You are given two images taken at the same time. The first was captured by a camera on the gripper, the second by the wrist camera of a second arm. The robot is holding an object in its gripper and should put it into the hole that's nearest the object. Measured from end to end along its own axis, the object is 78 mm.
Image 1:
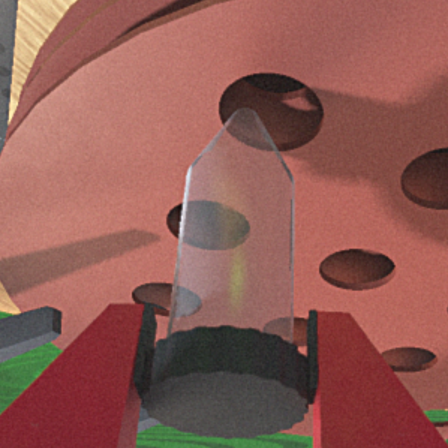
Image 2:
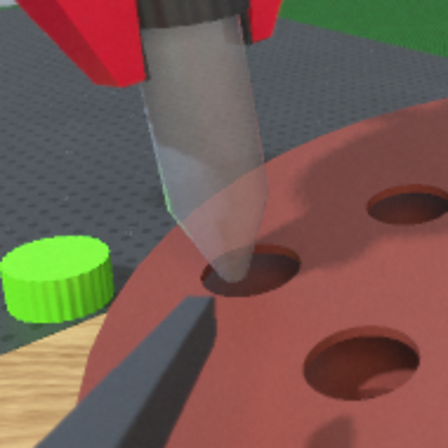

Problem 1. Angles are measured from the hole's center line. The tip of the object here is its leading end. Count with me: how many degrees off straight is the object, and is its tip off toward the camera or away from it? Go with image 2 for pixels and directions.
4 degrees, toward the camera.

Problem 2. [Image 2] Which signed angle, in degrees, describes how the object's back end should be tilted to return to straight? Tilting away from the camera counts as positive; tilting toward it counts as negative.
-4°

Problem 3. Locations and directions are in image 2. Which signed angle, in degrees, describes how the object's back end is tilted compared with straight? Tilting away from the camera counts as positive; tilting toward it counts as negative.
+4°

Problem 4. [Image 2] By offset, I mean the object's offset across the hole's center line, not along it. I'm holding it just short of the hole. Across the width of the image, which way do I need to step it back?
To the right.

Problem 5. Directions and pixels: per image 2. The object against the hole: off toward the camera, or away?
toward the camera

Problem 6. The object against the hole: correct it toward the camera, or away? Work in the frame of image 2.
away
